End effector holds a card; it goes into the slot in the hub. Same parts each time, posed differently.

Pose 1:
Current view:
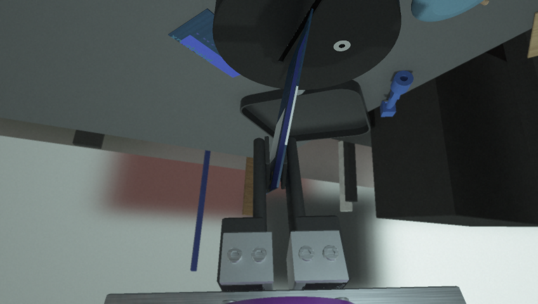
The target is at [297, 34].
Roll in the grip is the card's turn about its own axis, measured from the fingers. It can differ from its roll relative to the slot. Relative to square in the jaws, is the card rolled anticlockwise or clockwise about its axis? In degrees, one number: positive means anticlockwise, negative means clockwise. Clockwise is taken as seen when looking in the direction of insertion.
-6.9

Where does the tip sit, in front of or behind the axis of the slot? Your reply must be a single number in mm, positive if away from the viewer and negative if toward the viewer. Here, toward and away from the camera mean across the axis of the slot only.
2.6

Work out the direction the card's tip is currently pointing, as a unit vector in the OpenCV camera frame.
[0.21, -0.95, 0.25]

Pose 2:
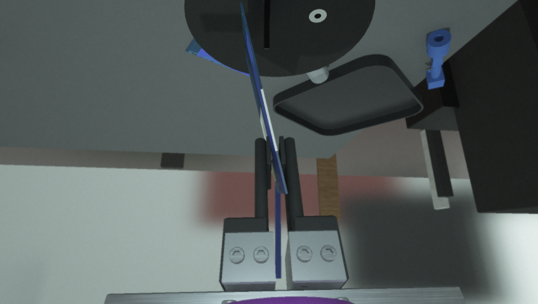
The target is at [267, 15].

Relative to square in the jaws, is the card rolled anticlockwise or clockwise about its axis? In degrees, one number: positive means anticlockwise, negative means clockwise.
-0.9

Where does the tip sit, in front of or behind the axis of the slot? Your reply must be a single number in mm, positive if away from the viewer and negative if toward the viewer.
0.7

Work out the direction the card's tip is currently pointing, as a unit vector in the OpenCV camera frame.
[-0.22, -0.96, 0.14]

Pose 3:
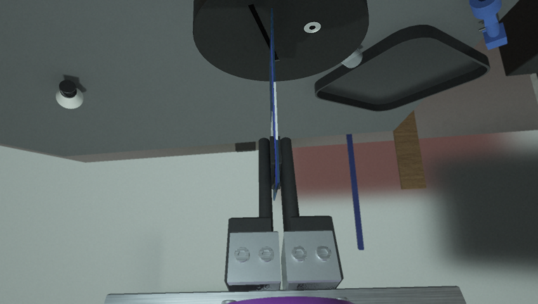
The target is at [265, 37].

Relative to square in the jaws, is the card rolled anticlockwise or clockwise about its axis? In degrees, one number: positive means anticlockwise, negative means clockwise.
0.0

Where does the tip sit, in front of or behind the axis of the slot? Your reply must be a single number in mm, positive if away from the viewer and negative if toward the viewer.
-5.4

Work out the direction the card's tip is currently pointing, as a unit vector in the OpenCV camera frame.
[-0.02, -0.95, 0.31]

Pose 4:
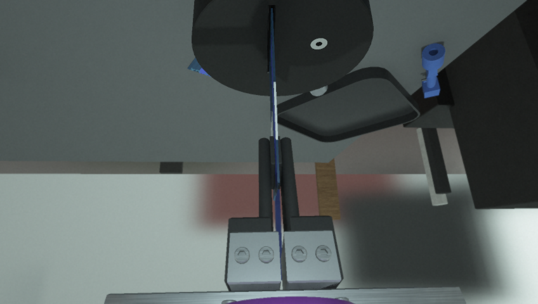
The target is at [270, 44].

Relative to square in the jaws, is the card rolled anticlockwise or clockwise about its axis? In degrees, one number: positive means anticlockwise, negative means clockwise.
0.0

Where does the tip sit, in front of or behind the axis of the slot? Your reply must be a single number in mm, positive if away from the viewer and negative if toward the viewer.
0.0

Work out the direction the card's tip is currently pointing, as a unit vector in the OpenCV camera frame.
[-0.02, -0.95, 0.31]

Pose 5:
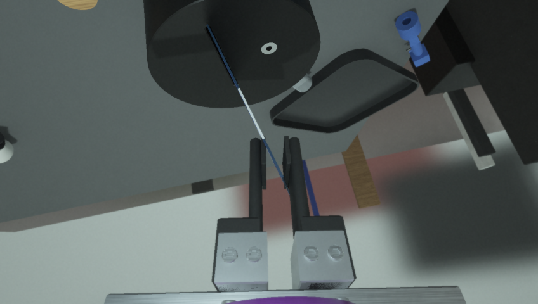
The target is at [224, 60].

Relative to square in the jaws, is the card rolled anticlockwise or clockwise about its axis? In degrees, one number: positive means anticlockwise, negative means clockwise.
9.4

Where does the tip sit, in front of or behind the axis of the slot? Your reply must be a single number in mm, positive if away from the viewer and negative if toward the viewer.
-4.6

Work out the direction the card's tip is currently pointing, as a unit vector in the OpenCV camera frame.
[-0.41, -0.84, 0.35]

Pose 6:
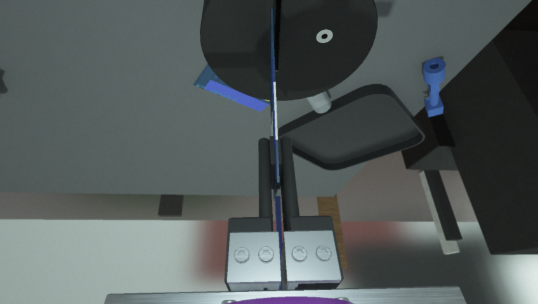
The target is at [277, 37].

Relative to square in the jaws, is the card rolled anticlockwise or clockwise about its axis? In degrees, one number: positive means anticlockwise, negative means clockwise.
0.2

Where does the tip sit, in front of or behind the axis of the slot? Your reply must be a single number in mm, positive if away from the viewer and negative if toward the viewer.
-0.4

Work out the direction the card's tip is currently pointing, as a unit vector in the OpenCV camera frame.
[-0.02, -0.95, 0.31]

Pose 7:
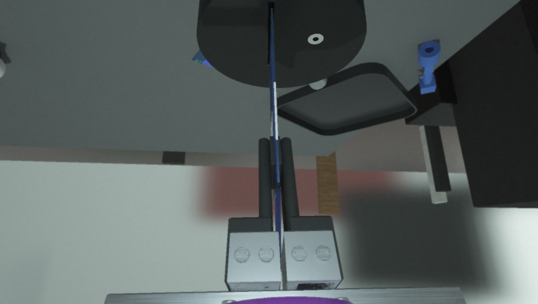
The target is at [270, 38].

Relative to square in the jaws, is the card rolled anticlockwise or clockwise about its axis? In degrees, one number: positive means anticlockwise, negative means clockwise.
0.0

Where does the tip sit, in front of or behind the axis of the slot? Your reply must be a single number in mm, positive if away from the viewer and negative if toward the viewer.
-8.1

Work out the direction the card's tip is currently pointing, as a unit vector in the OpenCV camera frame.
[-0.02, -0.95, 0.31]

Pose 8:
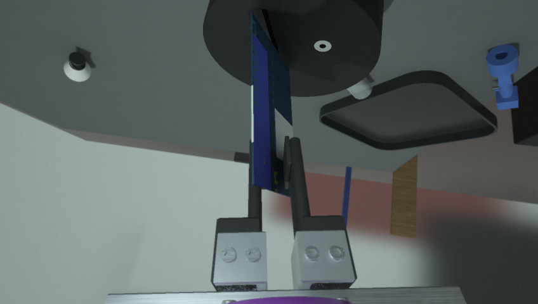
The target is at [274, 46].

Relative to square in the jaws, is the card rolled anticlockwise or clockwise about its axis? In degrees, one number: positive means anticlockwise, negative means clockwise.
24.6

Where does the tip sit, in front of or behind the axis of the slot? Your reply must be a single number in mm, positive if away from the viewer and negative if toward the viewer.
-4.0

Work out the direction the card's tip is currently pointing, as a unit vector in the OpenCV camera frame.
[-0.02, -0.95, 0.31]
